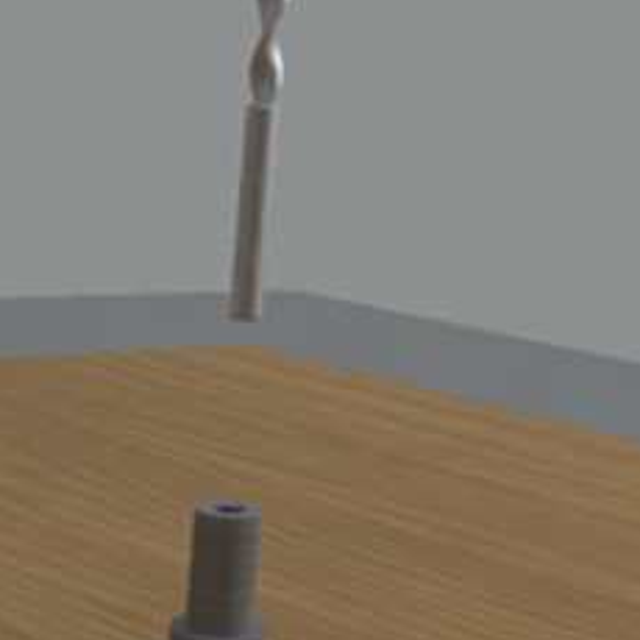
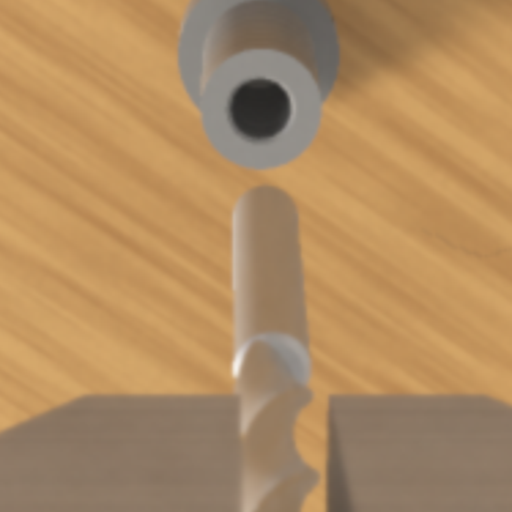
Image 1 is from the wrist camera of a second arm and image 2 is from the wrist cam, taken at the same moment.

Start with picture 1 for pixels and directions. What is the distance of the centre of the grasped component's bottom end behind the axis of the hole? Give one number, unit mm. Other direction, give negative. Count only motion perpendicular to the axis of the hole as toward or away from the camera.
0.1
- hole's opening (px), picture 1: [228, 508]
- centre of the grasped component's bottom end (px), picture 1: [245, 319]
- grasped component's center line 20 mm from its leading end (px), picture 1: [258, 163]
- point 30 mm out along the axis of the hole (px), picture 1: [248, 280]
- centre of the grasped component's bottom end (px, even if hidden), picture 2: [265, 214]
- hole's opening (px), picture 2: [261, 109]
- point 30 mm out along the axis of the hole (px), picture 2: [266, 237]
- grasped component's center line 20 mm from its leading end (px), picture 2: [270, 324]
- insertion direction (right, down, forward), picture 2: [0.00, -0.47, 0.88]
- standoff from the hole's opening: 24.9 mm
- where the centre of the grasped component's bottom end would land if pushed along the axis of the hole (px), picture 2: [260, 111]
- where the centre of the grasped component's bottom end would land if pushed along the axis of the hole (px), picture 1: [228, 508]
